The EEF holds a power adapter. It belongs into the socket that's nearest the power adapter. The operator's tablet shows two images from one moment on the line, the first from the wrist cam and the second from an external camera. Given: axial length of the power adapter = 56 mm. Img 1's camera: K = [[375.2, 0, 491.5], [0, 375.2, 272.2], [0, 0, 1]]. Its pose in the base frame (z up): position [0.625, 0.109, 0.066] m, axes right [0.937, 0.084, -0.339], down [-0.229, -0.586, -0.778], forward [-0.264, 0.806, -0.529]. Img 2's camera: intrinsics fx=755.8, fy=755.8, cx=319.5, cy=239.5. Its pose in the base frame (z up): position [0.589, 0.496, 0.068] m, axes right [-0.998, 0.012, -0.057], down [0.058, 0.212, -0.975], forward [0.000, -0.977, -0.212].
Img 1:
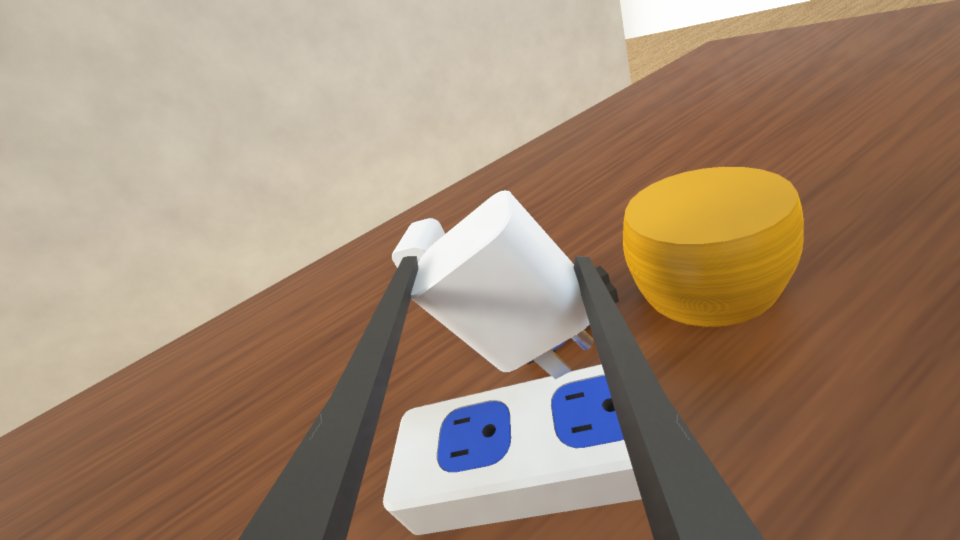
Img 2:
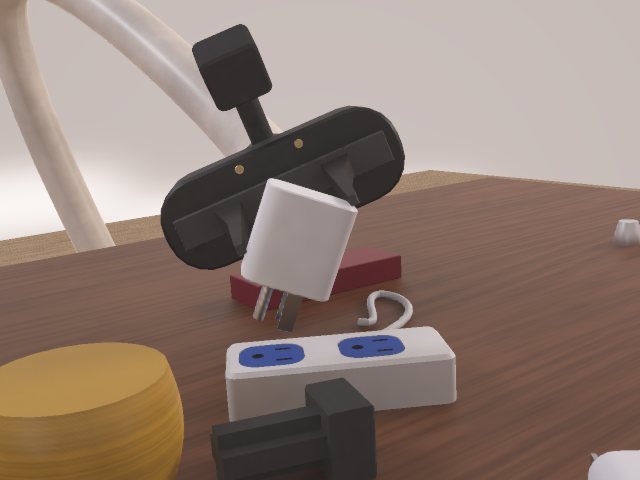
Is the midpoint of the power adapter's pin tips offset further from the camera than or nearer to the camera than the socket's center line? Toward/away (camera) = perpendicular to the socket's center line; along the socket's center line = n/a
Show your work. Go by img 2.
Img 2: bottom at (271, 322), socket at (271, 354)
Img 1: bottom at (573, 352), socket at (592, 408)
Let g be the gap along the axis, d the offset away from img 2's camera, and s the offset to the right in img 2
s ≈ 0.9 mm
In img 2 it looks 13.2 mm out along the axis: 0.94 g + 0.35 d = 13.2
In img 1 it looks 18.3 mm out along the axis: 0.57 g - 0.82 d + 0.06 s = 18.3
Solving: g = 17.7 mm, d = -9.9 mm
Final answer: nearer
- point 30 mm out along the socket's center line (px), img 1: (572, 349)
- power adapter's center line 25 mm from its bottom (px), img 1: (527, 308)
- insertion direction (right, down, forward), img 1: [0.34, 0.78, 0.53]
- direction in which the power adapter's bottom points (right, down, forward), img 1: [0.66, 0.63, 0.42]
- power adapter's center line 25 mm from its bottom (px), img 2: (289, 266)
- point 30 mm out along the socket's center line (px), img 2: (266, 288)
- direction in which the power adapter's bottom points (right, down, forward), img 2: [-0.31, 0.94, 0.18]
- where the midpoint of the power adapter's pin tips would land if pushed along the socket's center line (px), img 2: (274, 363)
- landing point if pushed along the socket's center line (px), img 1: (584, 385)
